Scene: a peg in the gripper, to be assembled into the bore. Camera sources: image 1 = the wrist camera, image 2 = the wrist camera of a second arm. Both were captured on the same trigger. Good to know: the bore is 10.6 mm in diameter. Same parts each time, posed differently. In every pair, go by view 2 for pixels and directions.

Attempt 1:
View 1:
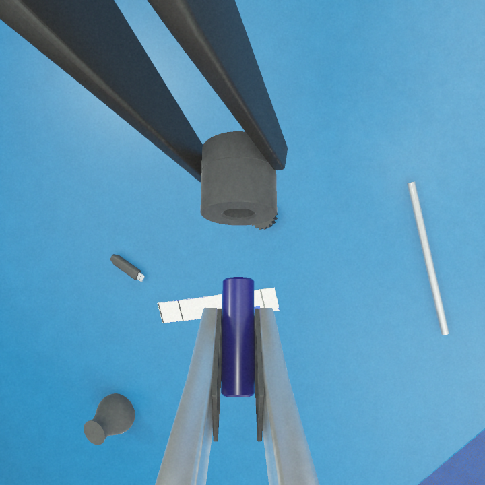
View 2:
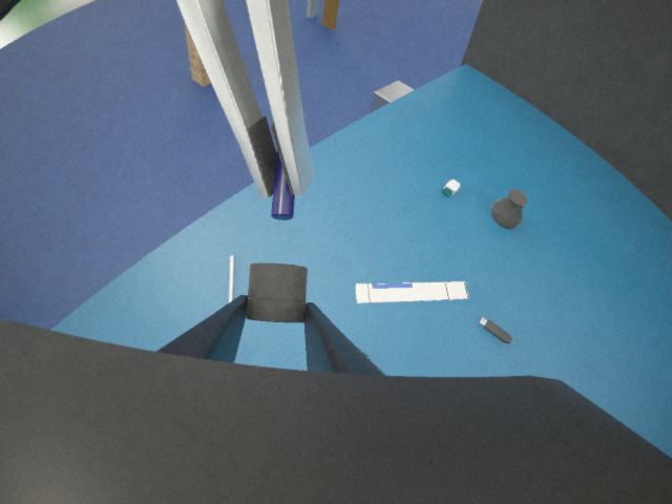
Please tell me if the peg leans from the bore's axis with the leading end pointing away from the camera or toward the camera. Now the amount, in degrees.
0°
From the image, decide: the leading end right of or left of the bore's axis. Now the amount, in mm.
0 mm
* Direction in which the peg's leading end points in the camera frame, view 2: [-0.05, 0.99, -0.14]
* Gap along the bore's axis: 22 mm

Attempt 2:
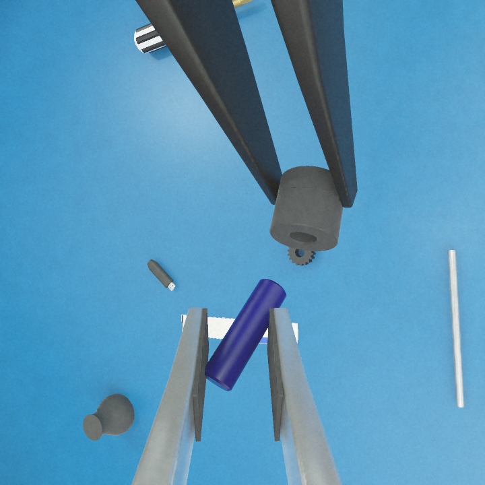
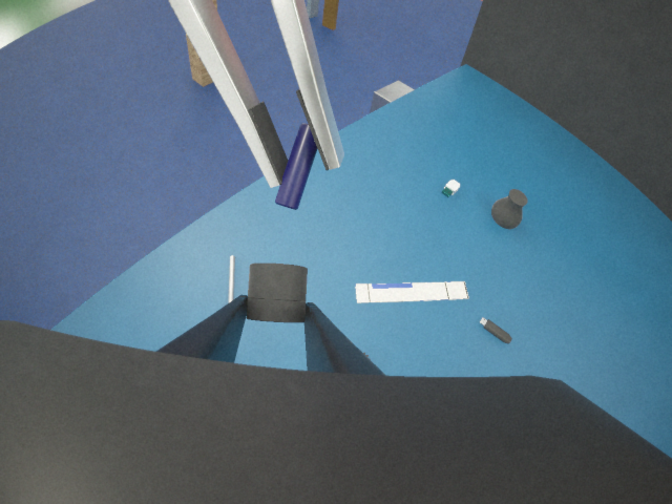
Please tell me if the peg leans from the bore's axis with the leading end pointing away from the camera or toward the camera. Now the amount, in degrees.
Away, 16°
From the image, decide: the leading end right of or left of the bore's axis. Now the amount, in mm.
Right, 1 mm
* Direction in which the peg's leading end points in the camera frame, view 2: [-0.31, 0.95, 0.09]
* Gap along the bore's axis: 24 mm

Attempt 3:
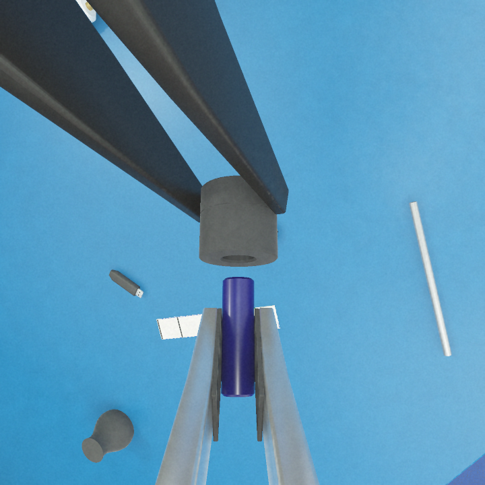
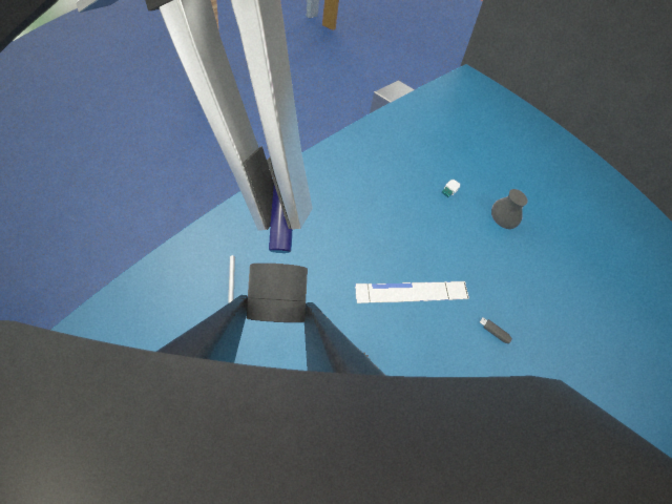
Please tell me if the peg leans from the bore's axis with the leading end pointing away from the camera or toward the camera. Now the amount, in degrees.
0°
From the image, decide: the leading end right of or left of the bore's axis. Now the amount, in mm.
0 mm
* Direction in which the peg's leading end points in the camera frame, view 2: [-0.05, 0.99, -0.15]
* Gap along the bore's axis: 7 mm
